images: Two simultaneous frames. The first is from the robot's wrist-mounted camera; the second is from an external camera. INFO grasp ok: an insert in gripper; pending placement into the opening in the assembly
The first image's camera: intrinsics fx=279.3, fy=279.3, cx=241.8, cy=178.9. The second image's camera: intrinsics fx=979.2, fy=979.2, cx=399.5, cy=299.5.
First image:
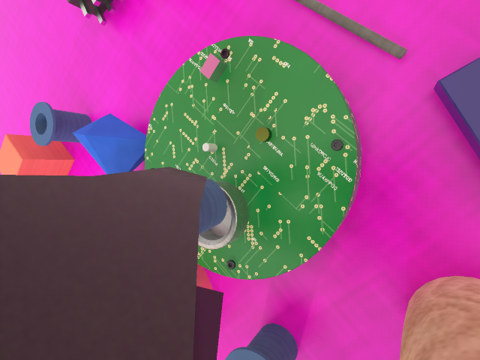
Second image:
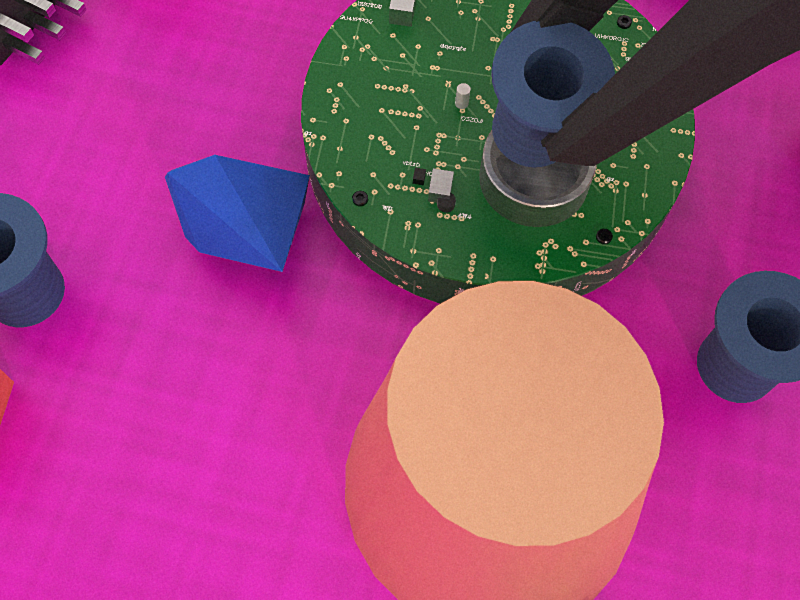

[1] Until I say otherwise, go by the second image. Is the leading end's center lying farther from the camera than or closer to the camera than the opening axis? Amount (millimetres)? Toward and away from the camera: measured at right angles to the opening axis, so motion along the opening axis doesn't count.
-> farther, 6 mm

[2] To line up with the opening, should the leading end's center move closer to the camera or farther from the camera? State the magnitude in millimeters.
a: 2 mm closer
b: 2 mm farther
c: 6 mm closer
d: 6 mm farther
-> c

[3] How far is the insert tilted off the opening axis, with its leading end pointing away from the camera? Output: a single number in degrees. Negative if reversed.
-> 6

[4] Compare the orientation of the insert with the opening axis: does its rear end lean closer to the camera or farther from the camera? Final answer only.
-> closer

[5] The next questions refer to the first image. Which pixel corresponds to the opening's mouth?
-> (207, 216)

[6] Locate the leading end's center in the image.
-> (206, 202)

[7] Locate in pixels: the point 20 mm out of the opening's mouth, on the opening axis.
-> (180, 223)

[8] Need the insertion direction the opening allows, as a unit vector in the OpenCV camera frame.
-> [0.48, -0.05, 0.88]

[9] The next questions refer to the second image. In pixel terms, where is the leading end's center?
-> (532, 129)

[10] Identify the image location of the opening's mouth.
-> (539, 156)

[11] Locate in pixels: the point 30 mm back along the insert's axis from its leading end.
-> (551, 79)

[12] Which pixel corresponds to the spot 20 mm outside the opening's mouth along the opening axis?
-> (550, 118)

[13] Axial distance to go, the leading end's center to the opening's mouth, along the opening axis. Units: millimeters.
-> 3 mm

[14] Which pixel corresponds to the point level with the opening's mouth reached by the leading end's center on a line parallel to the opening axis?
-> (531, 136)

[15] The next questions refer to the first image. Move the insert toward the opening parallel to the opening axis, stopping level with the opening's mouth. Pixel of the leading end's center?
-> (210, 201)

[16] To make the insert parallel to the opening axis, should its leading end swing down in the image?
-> yes

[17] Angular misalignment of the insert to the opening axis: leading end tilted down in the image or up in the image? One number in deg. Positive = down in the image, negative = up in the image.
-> -6
